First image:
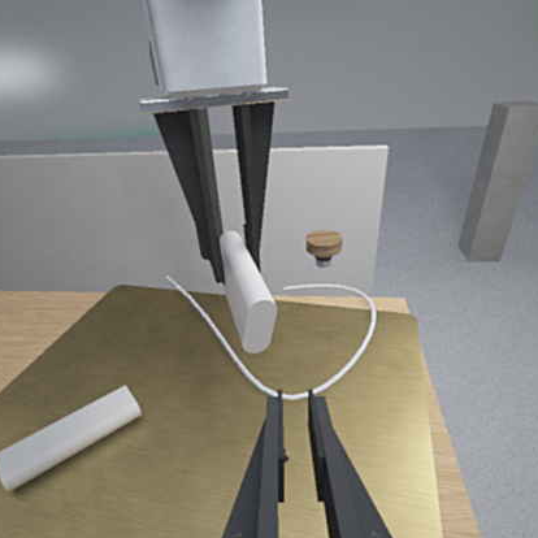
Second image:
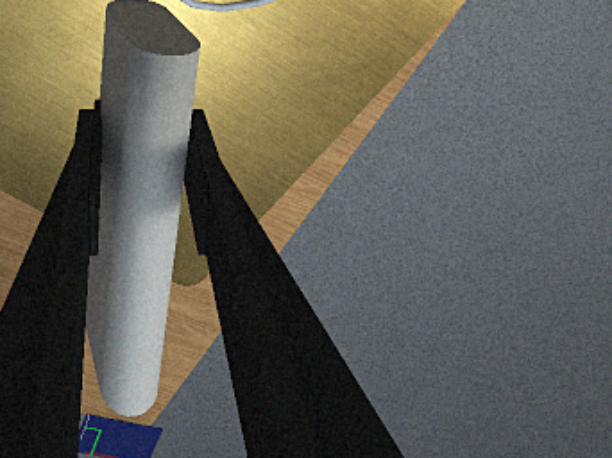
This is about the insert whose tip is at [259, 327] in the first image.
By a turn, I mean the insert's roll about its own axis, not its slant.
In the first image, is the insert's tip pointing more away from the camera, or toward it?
toward

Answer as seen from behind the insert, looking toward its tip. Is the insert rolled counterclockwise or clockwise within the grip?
counterclockwise
